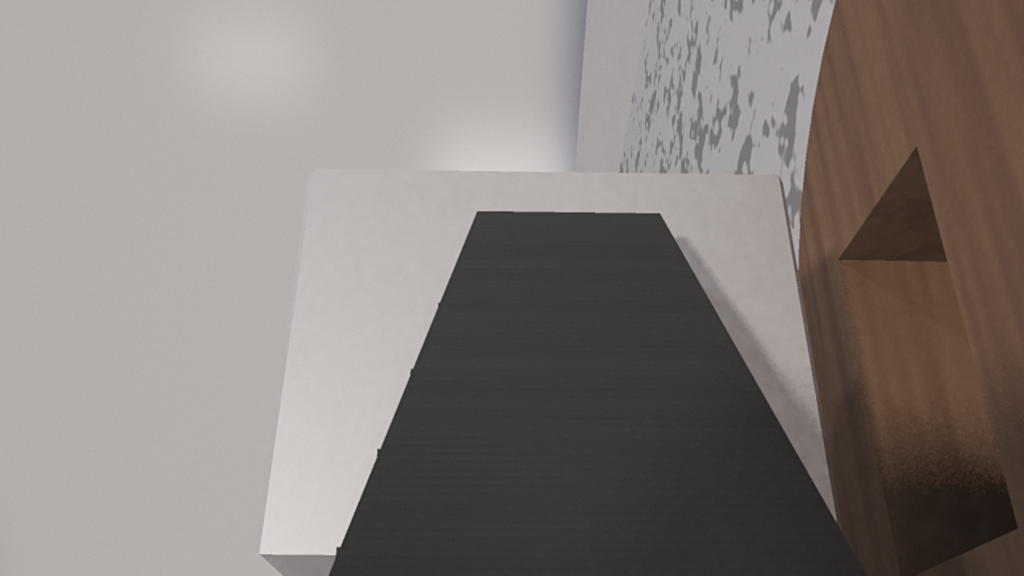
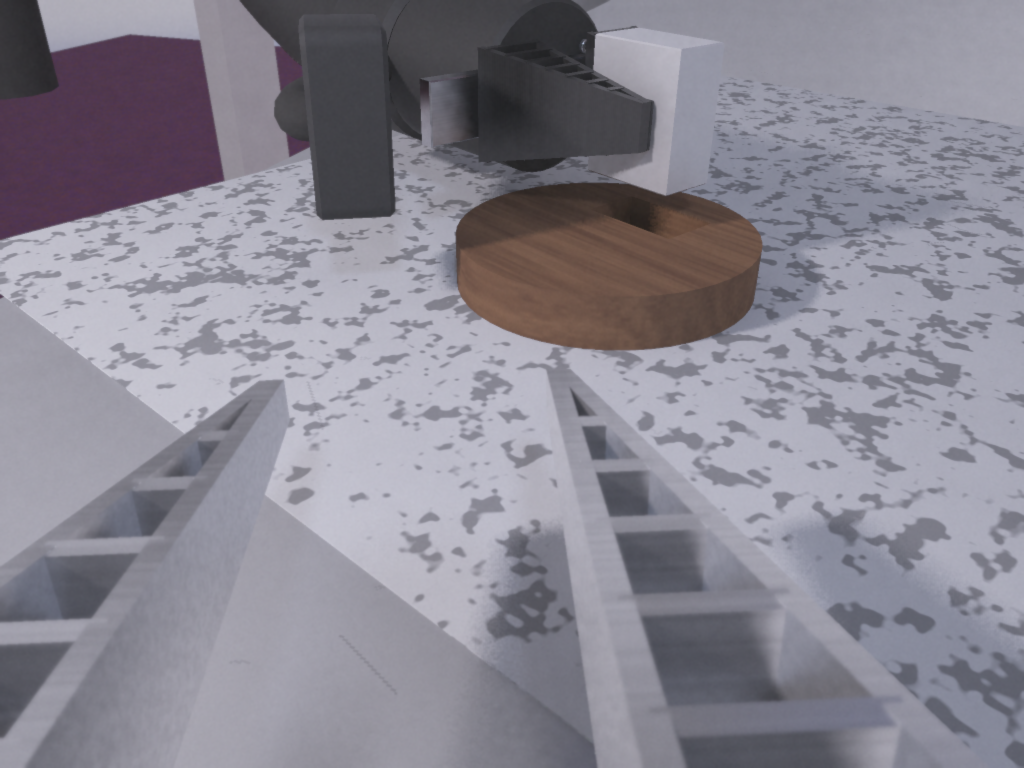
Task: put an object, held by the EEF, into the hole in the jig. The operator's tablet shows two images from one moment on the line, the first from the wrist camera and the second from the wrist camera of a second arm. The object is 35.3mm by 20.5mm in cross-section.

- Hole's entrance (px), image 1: (908, 365)
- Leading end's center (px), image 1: (779, 391)
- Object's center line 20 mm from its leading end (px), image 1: (567, 389)
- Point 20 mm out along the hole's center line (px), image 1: (702, 362)
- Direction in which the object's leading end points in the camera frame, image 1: [1.00, 0.01, 0.01]
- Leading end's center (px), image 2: (645, 177)
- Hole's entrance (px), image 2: (649, 216)
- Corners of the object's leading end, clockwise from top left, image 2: (589, 170), (628, 160), (704, 184), (665, 196)
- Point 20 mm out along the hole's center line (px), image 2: (654, 158)
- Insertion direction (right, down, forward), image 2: [0.00, 0.85, 0.52]
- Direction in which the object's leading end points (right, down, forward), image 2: [-0.01, 0.86, 0.51]
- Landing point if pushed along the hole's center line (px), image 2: (642, 214)
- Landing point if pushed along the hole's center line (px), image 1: (915, 393)
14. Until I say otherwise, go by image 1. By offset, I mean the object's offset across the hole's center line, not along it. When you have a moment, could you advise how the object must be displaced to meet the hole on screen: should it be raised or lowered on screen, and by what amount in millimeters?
Raised, 2.7 mm
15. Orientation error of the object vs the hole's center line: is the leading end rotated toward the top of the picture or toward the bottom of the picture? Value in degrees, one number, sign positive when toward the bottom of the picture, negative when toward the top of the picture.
0
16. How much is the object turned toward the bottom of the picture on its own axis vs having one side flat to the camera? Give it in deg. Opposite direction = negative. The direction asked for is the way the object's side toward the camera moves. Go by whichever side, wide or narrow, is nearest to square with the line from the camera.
-22
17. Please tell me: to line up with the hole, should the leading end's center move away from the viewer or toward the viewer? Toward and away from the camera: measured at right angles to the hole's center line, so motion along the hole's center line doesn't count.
Away
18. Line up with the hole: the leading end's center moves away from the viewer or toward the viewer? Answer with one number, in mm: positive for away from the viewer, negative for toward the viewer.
+1.1
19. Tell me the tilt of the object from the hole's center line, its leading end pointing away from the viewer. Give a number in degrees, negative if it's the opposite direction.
-1
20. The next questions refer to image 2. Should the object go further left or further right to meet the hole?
right
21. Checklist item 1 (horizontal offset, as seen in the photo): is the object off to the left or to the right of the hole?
Left
